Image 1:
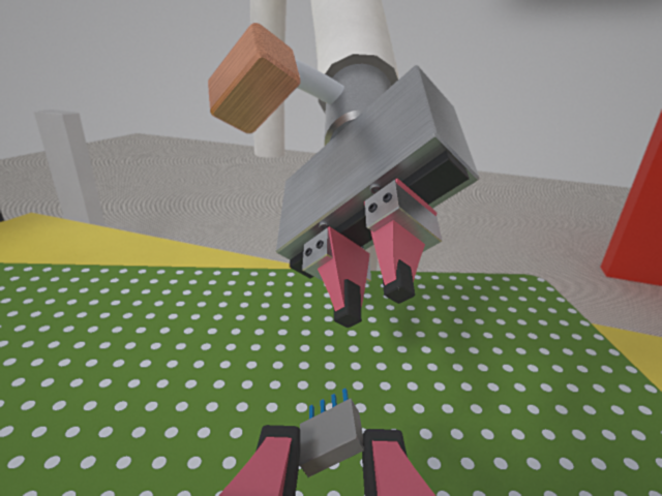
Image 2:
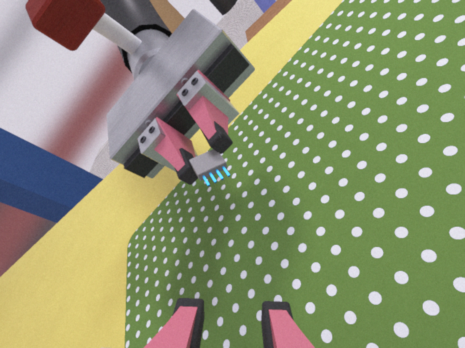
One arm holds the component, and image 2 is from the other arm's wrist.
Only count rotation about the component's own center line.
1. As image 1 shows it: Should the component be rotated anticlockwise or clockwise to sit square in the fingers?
Clockwise
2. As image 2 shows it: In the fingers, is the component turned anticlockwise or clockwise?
Clockwise
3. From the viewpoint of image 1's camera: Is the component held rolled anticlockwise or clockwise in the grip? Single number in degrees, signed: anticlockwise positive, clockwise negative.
30
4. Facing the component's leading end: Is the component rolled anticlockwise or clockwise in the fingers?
Clockwise
